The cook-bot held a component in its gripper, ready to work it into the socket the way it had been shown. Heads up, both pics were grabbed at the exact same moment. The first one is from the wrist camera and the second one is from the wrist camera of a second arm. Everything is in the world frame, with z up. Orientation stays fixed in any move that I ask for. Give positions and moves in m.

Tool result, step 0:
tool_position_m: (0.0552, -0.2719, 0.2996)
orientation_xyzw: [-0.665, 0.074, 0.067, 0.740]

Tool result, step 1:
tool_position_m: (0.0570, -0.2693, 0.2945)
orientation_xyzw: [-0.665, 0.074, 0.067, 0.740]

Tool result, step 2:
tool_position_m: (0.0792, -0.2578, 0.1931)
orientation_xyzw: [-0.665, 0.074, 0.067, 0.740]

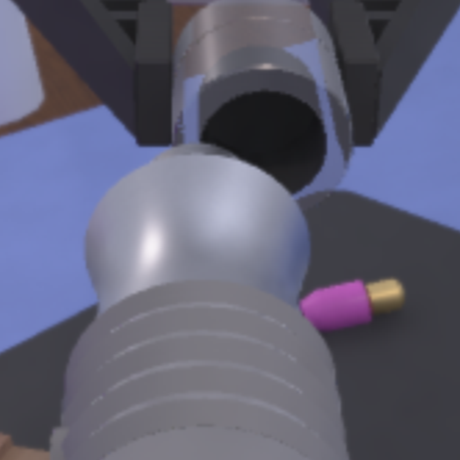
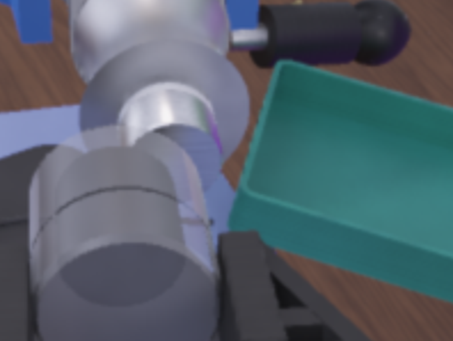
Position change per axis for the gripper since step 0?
(0.0240, 0.0141, -0.1065)
